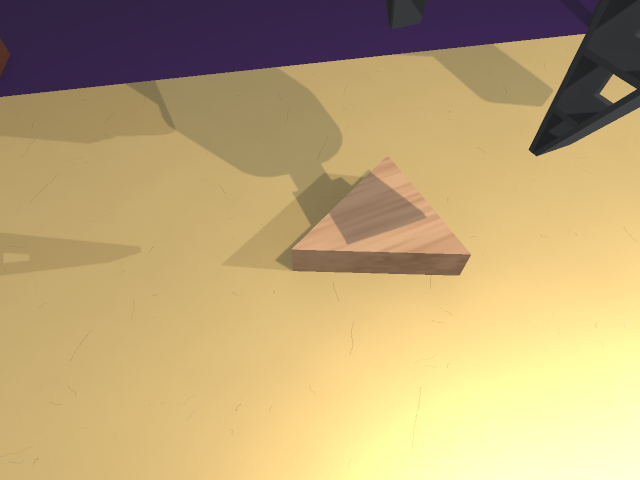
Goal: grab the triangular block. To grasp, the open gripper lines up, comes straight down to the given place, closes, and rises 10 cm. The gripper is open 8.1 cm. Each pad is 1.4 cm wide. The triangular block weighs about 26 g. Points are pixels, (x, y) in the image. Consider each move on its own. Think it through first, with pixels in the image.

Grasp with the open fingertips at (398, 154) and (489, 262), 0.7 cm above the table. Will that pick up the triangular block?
Way in: clear.
Between the pads: nothing. They close 0.5 cm to the side of it.
Answer: No

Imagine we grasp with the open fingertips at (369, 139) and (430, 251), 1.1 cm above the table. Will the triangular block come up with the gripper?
Way in: a finger hits the triangular block at (423, 252).
Answer: No
